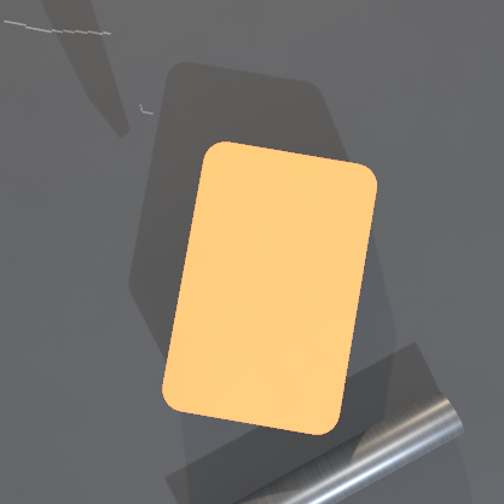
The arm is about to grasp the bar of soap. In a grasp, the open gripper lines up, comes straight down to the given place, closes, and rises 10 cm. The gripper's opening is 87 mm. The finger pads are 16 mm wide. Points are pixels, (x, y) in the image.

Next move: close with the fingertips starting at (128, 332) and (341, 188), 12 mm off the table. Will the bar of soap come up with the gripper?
No.
